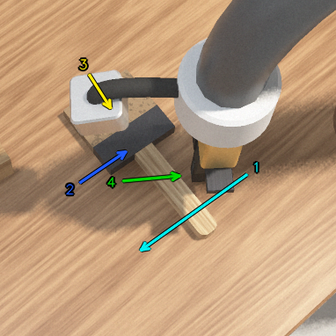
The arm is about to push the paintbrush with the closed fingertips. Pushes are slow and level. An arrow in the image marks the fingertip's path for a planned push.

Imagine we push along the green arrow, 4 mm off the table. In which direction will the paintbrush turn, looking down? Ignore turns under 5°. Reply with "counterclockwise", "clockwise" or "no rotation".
counterclockwise
